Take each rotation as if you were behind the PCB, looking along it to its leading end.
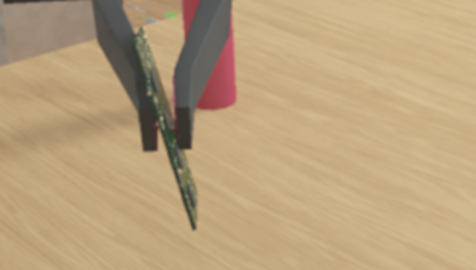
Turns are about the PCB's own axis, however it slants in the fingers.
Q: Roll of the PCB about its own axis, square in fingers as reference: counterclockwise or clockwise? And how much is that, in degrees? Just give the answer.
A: Clockwise, 15°
